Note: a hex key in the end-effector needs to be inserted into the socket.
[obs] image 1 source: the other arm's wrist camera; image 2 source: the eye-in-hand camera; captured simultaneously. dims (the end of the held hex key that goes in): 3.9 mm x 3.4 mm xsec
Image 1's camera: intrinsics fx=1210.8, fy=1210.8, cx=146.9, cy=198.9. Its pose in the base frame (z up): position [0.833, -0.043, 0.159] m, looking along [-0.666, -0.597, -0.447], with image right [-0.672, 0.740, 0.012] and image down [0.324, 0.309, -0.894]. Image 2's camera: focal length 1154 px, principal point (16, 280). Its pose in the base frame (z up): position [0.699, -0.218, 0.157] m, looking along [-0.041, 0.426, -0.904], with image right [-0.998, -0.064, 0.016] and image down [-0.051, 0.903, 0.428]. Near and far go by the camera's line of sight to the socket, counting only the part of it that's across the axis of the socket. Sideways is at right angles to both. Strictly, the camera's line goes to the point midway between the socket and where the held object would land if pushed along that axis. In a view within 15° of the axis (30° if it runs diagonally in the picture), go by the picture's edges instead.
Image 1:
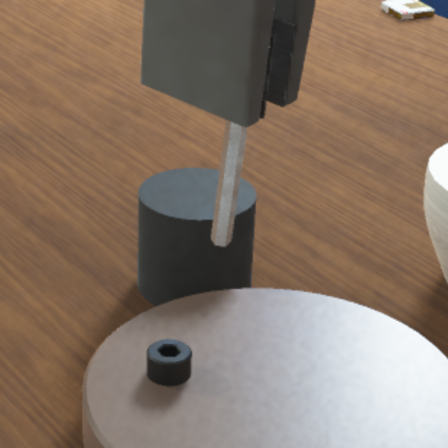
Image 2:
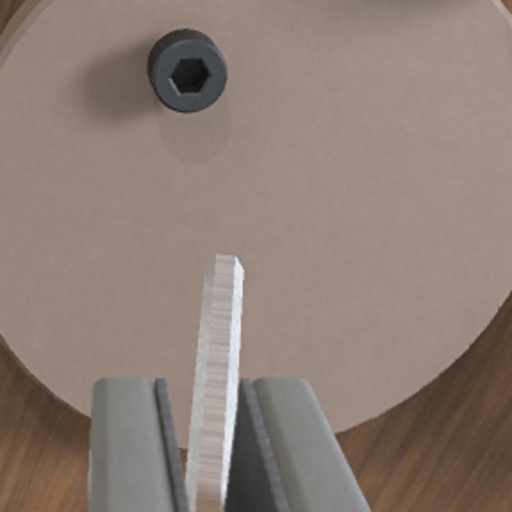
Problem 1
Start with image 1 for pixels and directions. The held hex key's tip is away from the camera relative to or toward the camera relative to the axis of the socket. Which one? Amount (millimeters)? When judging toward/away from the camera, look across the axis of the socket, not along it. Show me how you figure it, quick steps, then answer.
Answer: Image 1: tip at (220, 240), socket at (169, 350)
Image 2: tip at (224, 266), socket at (190, 77)
Let g be the gap along the axis, d the offset away from image 1's camera, and s the offset to the right in image 1
s ≈ 9.5 mm
In image 1 it looks 21.1 mm out along the axis: 0.83 g + 0.55 d - 0.01 s = 21.1
In image 2 it looks -6.5 mm across the axis (right is positive): 1.0 d + 0.07 s = -6.5
Solving: g = 30.3 mm, d = -7.2 mm
Answer: toward, 7.2 mm

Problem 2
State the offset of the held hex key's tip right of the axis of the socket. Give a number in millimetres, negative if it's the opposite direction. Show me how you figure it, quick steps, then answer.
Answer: Tip at (220, 240), socket at (169, 350)
Gap along the axis ≈ 30.3 mm
Pushed straight in, it lands at (215, 371)
Its miss has a component of 46.3 px right
Scale that way ≈ 4.87 px/mm
Offset = 46.3 / 4.87 = 9.5 mm
Answer: 9.5

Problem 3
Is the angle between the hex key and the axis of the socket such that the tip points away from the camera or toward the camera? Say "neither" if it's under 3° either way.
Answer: away

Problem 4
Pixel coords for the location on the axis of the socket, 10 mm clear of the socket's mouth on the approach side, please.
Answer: (170, 309)

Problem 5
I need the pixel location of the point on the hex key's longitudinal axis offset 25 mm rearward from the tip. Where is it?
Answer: (234, 141)

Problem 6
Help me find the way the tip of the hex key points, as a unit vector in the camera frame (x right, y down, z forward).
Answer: [-0.05, 0.73, 0.69]

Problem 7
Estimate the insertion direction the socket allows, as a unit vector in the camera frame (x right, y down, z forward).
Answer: [-0.01, 0.89, 0.45]

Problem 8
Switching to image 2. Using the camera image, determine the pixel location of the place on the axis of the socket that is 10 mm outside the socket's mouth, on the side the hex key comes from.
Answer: (203, 100)

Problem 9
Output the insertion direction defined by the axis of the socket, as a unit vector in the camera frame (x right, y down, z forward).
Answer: [-0.02, -0.43, 0.90]

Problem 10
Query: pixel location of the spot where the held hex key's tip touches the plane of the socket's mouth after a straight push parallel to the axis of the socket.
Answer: (182, 168)
